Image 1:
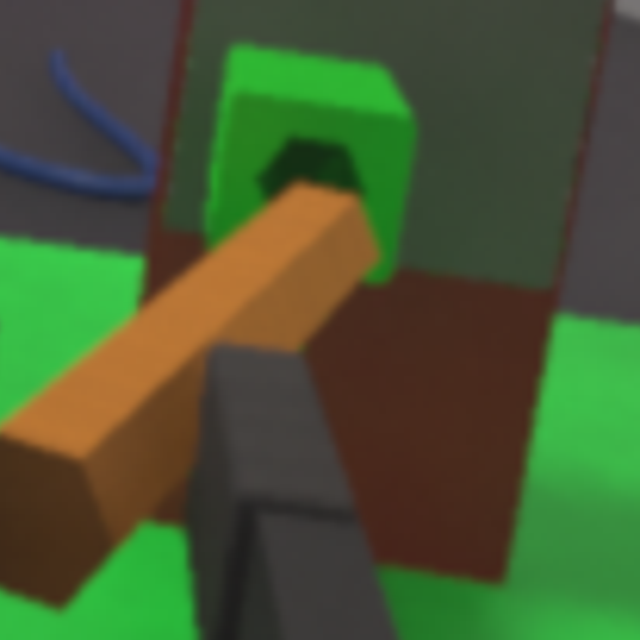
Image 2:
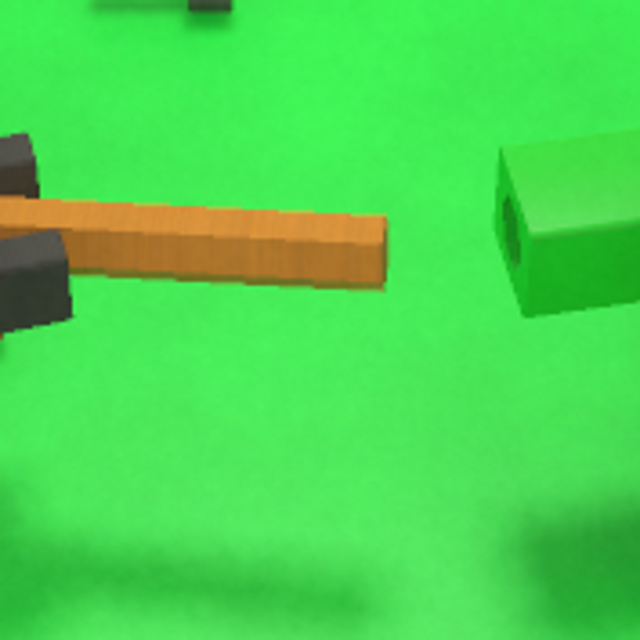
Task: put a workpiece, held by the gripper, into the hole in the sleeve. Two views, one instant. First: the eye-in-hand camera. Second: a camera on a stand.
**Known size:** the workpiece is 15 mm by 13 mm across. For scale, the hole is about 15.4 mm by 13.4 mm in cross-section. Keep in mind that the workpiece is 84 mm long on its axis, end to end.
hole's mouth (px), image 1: (311, 187)
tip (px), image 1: (319, 241)
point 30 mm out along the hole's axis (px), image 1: (323, 245)
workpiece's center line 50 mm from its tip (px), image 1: (179, 376)
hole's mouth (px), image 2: (511, 232)
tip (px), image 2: (385, 254)
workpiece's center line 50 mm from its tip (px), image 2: (125, 240)
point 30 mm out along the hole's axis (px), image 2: (357, 254)
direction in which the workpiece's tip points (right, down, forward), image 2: [0.99, 0.06, -0.11]
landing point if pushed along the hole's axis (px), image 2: (511, 236)
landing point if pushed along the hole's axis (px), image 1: (309, 194)
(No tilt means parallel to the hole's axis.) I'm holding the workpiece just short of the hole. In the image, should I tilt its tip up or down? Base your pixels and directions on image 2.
Up
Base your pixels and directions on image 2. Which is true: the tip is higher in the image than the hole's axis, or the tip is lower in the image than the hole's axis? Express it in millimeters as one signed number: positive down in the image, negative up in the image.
+0.7
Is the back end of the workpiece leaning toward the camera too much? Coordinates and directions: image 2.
No
